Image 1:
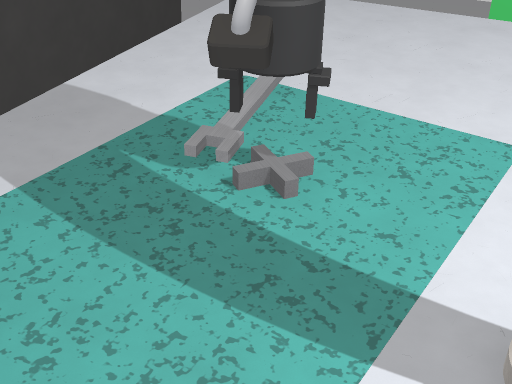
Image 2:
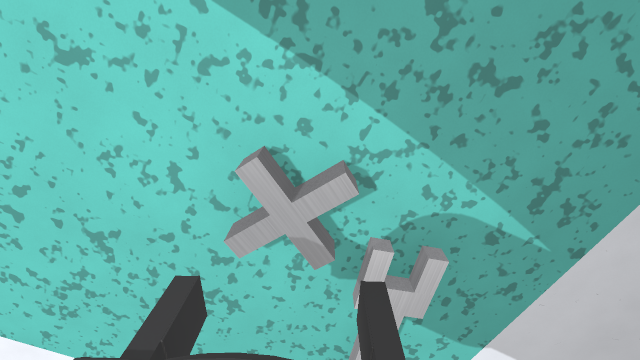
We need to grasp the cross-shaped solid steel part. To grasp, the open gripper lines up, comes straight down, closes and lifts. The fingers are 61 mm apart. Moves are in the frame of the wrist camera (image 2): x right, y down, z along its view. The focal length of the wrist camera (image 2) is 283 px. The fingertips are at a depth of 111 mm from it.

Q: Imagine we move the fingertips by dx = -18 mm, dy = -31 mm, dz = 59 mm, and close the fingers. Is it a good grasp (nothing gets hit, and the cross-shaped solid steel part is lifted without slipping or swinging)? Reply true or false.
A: false
